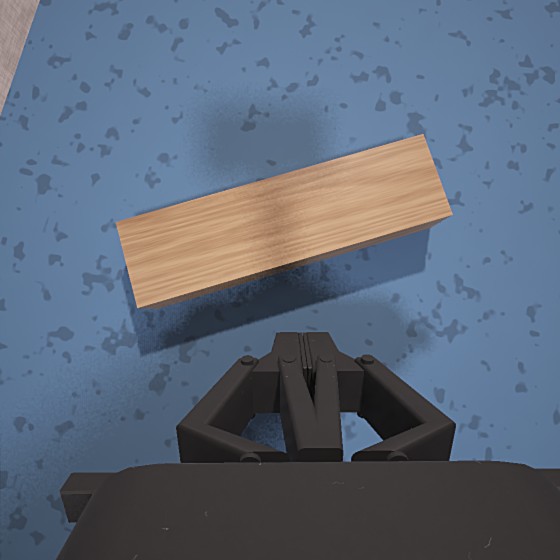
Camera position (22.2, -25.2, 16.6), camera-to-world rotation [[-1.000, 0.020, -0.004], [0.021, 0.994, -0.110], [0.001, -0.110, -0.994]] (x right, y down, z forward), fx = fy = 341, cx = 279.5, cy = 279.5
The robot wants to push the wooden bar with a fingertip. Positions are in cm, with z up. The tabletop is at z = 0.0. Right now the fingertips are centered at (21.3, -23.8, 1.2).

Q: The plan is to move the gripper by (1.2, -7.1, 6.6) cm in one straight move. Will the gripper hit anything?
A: No.
